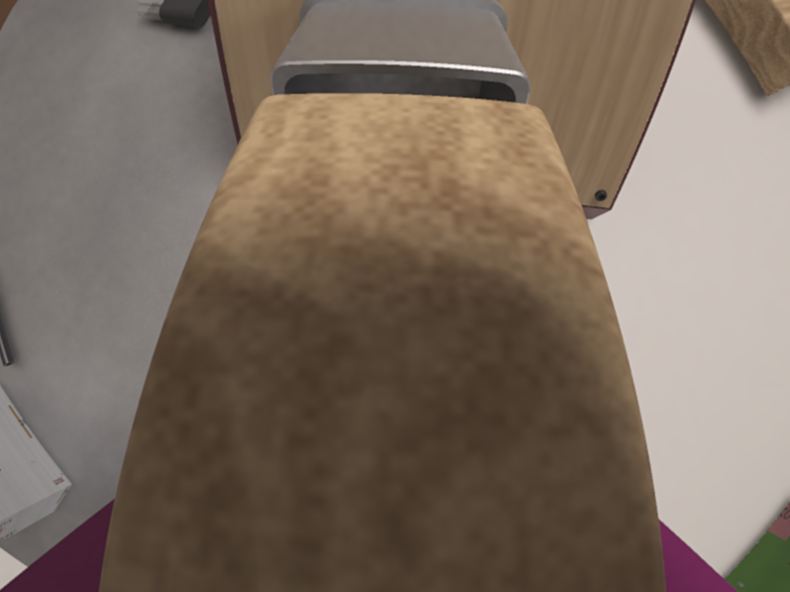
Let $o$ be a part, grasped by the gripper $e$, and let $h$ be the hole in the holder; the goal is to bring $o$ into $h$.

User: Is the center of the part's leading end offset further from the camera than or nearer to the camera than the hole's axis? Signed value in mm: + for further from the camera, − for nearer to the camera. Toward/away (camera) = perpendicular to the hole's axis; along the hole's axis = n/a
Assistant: -5.2
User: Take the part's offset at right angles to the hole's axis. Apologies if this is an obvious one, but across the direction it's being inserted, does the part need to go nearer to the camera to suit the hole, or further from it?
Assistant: further
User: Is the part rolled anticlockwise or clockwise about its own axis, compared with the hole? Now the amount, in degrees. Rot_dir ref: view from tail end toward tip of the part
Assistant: 0 degrees
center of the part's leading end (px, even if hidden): (398, 201)
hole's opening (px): (397, 168)
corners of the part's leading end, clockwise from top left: (264, 99), (539, 109), (492, 279), (298, 272)
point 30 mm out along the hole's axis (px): (391, 300)
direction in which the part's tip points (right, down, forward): [0.03, -0.81, 0.59]
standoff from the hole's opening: 15.3 mm
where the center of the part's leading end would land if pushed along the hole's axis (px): (400, 145)
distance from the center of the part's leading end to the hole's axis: 5.2 mm
